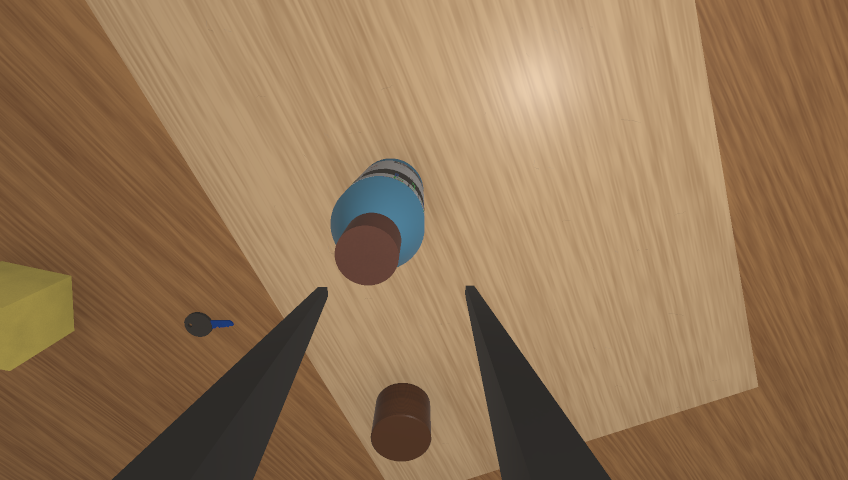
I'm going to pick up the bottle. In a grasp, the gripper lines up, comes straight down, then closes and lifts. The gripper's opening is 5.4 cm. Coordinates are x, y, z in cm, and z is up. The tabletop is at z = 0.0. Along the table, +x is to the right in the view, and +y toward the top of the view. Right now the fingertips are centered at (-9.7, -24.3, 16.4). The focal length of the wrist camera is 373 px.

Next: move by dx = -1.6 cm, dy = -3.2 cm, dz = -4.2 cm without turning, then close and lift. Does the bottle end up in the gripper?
No.

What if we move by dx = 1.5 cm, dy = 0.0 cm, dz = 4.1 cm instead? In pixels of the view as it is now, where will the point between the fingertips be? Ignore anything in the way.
(440, 354)

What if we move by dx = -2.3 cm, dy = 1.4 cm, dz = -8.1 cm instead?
(365, 205)
